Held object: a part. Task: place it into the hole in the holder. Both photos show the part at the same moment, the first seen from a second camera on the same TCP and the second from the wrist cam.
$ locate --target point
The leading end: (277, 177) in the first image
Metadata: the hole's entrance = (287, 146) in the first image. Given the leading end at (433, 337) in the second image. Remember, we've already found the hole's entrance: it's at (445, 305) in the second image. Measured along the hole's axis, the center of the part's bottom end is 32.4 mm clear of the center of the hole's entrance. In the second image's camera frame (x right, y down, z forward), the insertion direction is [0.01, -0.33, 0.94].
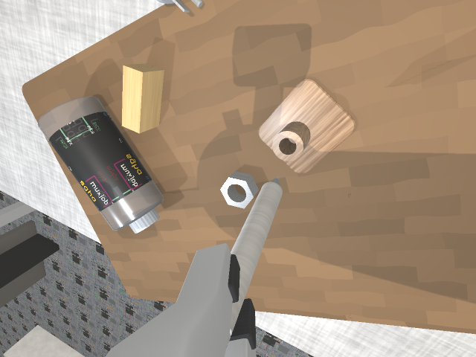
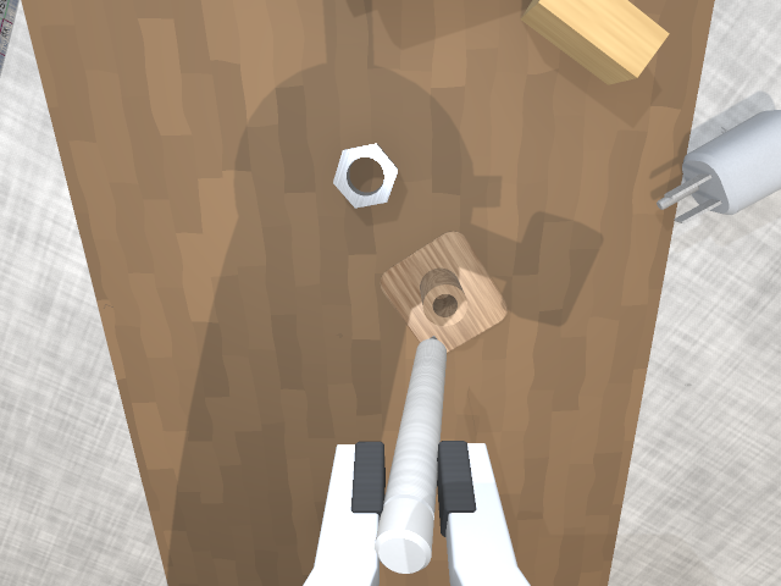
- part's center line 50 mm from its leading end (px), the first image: (250, 241)
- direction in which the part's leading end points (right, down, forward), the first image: [0.33, -0.52, 0.79]
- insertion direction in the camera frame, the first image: [0.39, -0.40, 0.83]
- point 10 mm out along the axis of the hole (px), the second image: (447, 314)
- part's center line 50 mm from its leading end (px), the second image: (422, 412)
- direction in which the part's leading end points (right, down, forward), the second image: [0.15, -0.33, 0.93]
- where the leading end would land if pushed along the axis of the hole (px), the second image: (428, 306)
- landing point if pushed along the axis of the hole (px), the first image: (291, 157)

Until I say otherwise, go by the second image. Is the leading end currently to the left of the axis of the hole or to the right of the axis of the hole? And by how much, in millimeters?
left, 7.6 mm

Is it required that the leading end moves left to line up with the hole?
no
